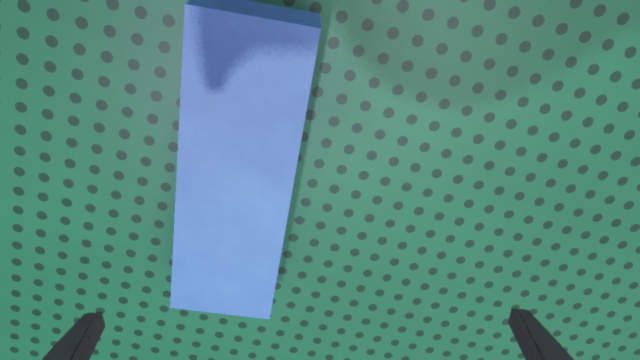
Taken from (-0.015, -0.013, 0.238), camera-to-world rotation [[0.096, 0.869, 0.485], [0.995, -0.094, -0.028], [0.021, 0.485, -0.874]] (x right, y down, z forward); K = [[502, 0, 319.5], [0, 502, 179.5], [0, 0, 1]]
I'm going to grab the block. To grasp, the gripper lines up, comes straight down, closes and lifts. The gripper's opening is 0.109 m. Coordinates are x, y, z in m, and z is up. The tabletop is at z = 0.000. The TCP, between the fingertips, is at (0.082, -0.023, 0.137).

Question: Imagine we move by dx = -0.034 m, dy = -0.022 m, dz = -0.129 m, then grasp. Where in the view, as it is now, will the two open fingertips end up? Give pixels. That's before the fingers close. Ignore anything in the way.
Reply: (134, 63) and (371, 64)

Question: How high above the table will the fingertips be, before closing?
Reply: 0.009 m

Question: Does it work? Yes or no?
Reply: Yes
